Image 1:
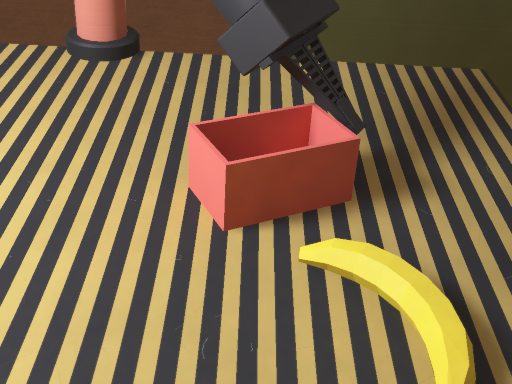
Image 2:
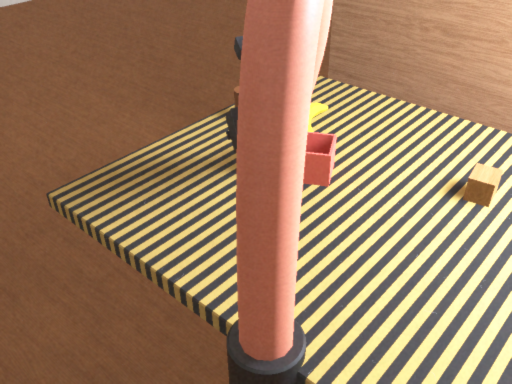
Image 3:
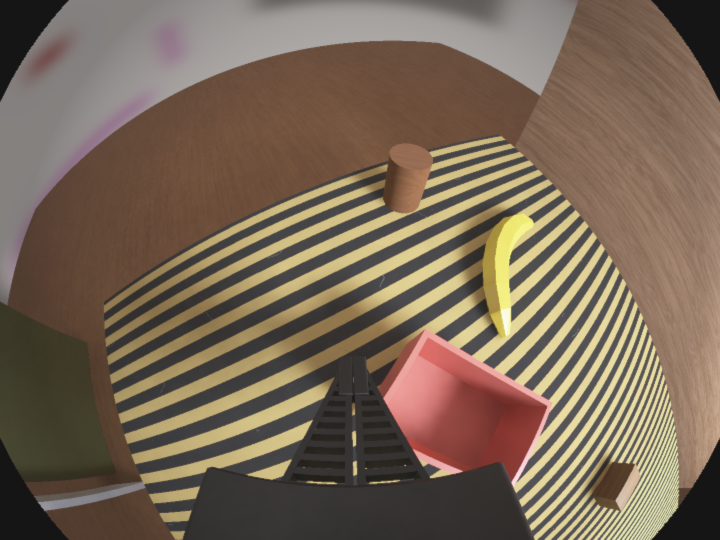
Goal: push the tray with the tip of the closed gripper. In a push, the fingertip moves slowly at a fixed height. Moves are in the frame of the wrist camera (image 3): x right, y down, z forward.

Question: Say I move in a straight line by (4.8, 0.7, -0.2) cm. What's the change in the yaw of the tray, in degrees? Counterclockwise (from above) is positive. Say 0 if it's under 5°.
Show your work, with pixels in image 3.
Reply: The push goes from (352, 361) to (423, 370).
In image 3, it goes mostly right.
The center of mass is at (453, 416). Projected to the push's height, it's at (462, 418).
The push's line passes above the center of mass.
Pushing right, above the center of mass, turns it clockwise.
Answer: -8
